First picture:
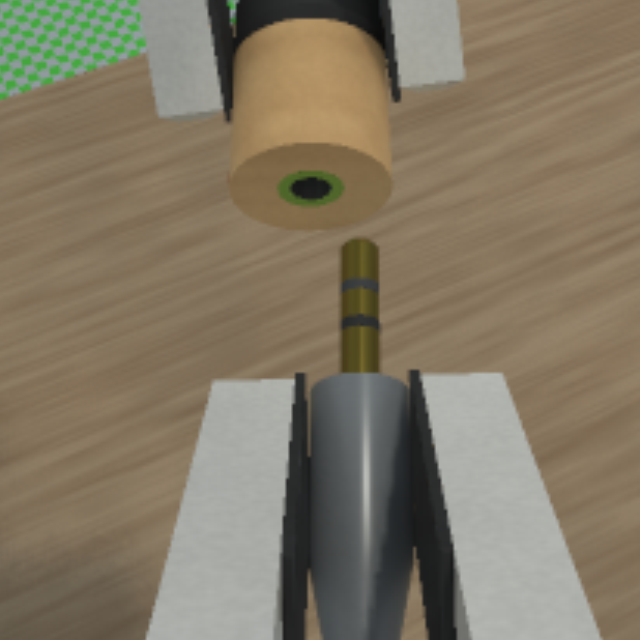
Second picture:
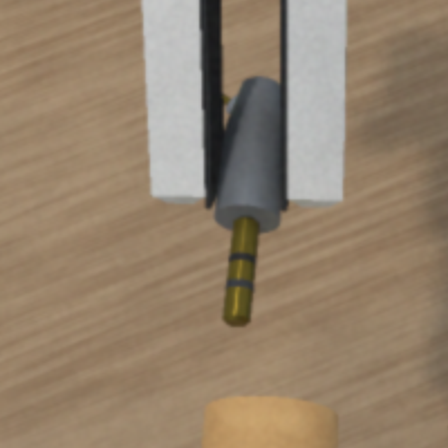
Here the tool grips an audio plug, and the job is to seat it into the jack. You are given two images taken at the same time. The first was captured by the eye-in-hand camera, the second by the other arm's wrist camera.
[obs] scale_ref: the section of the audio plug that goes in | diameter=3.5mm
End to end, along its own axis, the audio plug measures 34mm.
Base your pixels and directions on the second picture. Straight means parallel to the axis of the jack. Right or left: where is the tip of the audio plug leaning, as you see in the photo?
left
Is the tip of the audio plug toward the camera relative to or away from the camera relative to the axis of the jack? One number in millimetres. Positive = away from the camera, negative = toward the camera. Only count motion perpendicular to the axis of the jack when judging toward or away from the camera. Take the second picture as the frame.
-4.9
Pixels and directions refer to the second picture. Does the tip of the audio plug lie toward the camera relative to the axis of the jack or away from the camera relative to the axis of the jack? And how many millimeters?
4.9 mm toward
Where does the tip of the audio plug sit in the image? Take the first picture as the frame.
(359, 244)
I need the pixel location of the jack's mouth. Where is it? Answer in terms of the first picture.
(310, 188)
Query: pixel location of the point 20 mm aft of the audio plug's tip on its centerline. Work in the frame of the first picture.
(360, 465)
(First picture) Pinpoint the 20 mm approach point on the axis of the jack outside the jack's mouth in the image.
(312, 383)
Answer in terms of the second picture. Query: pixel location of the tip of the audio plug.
(235, 324)
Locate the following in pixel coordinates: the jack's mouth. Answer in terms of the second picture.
(271, 413)
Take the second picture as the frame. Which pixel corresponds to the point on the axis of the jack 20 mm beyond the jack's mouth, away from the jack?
(280, 260)
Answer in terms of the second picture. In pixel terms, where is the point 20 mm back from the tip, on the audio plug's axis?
(251, 178)
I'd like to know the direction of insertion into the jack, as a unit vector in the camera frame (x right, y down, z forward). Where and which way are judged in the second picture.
[-0.07, 0.89, -0.46]
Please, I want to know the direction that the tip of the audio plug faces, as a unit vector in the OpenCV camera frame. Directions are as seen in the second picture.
[-0.09, 0.87, -0.48]
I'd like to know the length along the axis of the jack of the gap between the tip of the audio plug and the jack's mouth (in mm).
9.3
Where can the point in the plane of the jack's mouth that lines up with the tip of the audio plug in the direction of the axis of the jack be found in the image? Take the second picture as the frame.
(230, 400)
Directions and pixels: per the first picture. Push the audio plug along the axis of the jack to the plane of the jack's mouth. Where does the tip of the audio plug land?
(356, 157)
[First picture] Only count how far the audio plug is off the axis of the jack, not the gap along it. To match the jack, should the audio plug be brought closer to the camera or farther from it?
Farther
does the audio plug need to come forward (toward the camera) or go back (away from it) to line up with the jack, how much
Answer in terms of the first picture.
back, 5.4 mm
